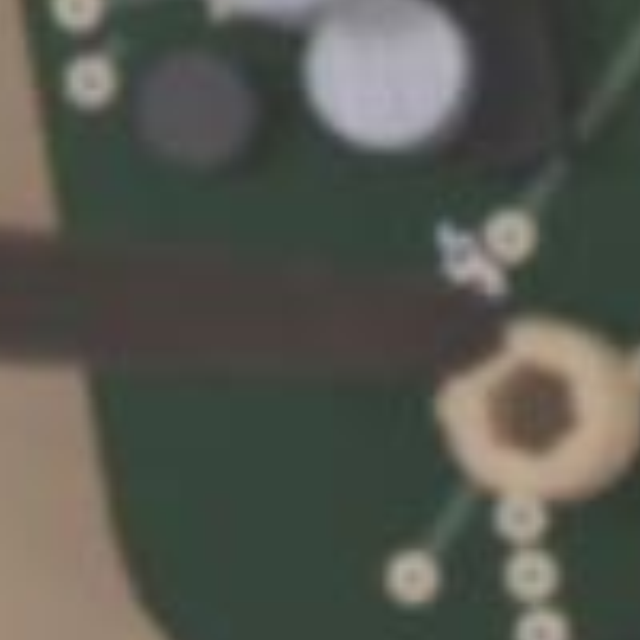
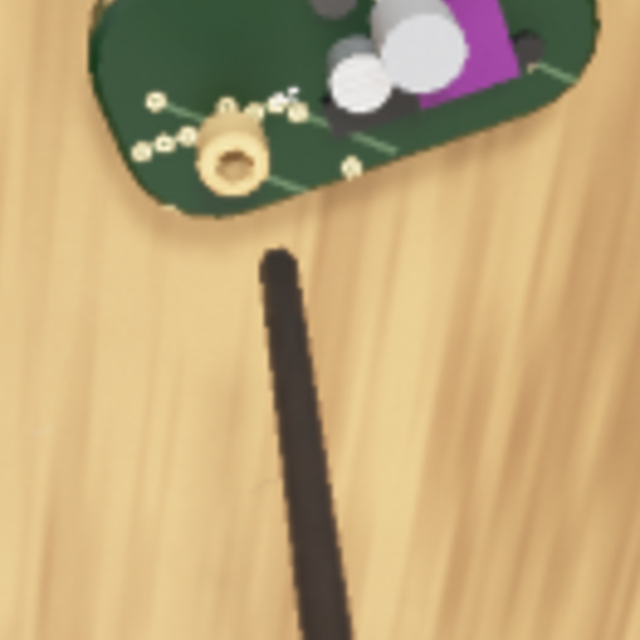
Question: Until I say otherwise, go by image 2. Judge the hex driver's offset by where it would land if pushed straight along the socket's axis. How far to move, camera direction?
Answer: 1.0 mm toward the camera.
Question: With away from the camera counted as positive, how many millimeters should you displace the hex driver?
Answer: -1.0 mm
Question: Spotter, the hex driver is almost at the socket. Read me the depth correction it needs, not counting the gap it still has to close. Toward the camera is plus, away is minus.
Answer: +1.0 mm
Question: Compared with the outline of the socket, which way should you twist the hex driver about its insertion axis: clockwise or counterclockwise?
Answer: Twist it counterclockwise.
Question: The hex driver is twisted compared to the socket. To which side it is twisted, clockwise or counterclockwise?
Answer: Clockwise
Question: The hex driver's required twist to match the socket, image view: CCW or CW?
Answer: CCW
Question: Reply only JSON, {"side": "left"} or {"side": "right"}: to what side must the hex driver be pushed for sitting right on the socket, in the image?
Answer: {"side": "left"}
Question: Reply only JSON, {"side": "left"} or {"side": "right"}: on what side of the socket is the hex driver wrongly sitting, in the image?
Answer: {"side": "right"}
